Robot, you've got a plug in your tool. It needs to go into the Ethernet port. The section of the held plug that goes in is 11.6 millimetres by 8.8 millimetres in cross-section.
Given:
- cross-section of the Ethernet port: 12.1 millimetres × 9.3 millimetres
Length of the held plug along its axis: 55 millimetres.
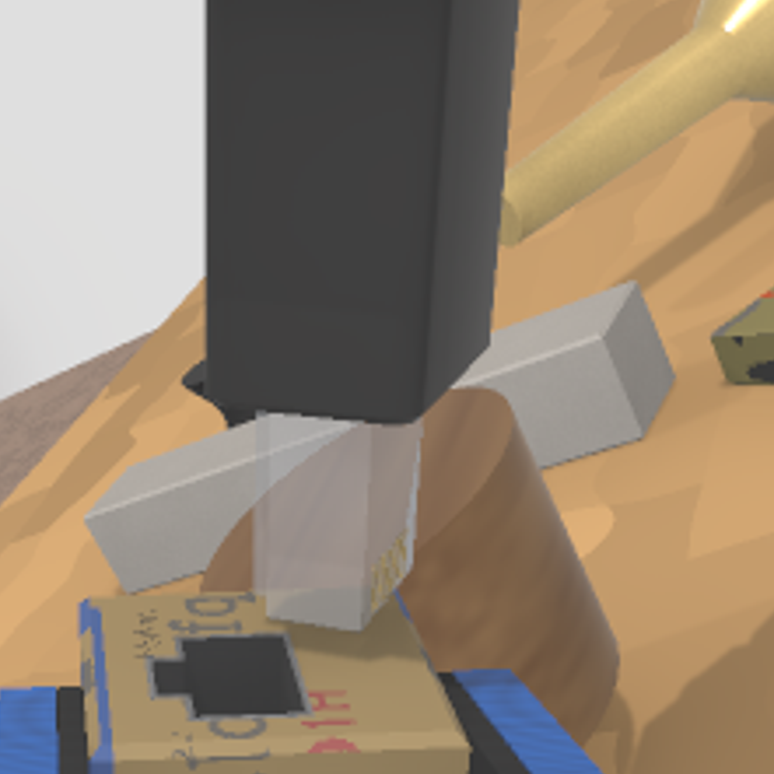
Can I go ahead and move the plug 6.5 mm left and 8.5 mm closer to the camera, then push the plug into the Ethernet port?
Not yet. Twist the plug 27° counterclockwise, as seen from its tail end. Then make that move, and guide it straight in.

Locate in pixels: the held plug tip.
(340, 594)

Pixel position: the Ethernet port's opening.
(240, 674)

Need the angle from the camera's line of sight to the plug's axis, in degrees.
67

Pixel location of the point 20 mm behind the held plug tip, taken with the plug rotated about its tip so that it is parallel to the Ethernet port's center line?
(356, 297)

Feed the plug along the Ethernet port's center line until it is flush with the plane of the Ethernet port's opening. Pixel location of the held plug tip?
(339, 624)
